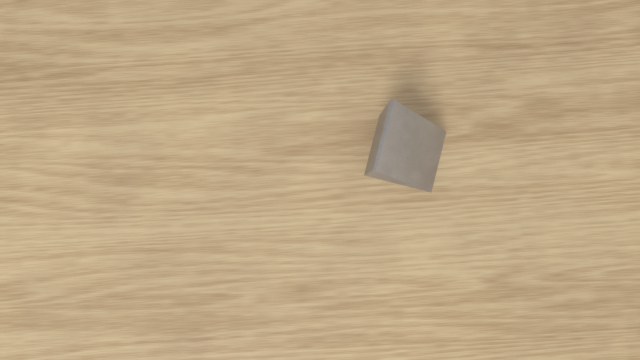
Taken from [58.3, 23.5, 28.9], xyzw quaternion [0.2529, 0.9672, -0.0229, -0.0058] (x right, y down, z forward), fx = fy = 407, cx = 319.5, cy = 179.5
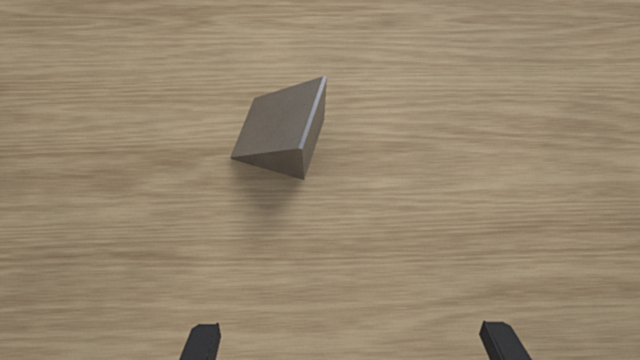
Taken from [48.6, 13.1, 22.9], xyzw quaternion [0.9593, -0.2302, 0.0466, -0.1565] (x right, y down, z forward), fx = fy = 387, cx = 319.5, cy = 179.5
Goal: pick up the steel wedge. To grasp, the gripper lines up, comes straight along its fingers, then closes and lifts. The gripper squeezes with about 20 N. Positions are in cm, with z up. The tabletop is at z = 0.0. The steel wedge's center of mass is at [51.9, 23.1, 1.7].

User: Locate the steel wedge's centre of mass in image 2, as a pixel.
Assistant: [287, 130]
